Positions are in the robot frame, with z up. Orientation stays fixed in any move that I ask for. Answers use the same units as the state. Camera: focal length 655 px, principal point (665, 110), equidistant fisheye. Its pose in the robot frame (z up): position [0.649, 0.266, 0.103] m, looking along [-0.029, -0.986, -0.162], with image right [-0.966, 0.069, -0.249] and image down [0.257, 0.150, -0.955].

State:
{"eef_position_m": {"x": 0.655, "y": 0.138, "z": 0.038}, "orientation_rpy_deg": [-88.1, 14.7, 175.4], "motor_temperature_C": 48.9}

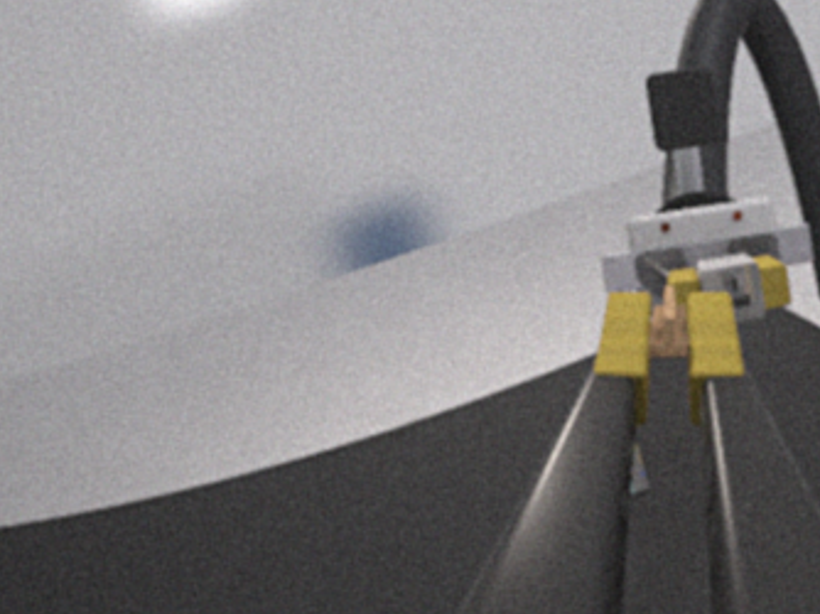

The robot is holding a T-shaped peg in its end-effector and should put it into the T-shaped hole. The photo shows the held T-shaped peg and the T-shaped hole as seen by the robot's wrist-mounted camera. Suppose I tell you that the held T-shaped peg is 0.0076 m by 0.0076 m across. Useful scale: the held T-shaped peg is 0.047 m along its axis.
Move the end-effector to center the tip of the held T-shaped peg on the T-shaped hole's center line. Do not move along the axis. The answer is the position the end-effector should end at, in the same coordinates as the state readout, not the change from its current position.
{"x": 0.638, "y": 0.139, "z": 0.034}
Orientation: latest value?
[-88.1, 14.7, 175.4]
